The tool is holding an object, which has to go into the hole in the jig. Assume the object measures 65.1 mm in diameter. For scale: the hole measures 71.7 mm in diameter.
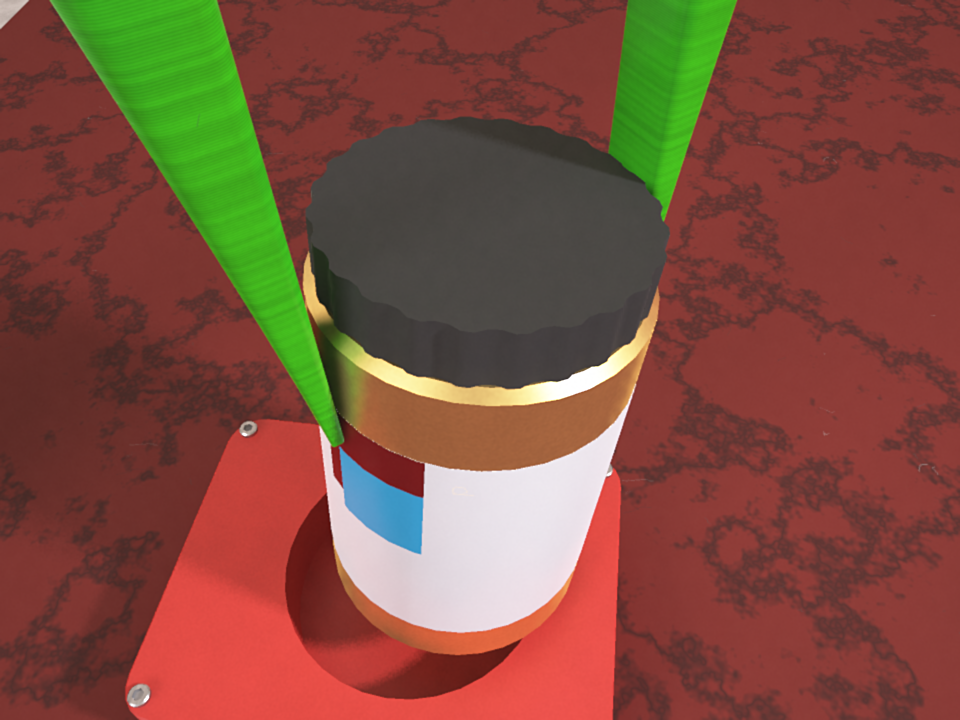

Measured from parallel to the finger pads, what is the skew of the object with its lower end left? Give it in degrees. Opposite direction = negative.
6.9
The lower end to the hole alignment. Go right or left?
Left
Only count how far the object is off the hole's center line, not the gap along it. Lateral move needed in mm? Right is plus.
-12 mm
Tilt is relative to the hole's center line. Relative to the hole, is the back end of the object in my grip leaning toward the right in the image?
Yes
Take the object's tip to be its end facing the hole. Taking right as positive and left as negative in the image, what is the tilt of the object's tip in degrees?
-6.2°
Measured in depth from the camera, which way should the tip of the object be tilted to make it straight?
Away from the camera
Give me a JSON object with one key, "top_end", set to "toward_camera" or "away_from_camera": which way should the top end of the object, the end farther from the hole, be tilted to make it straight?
{"top_end": "toward_camera"}
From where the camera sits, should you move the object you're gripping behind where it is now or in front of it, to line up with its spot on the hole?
In front
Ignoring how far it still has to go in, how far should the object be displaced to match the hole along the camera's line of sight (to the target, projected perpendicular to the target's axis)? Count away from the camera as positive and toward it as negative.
-1 mm
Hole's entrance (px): [415, 563]
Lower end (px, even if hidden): [456, 540]
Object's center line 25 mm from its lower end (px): [461, 487]
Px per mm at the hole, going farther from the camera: 3.3
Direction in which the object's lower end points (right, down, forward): [-0.08, 0.69, 0.72]
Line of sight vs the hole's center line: 25.7 deg
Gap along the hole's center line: 7 mm
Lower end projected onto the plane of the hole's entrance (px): [457, 552]
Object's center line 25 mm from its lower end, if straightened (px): [451, 493]
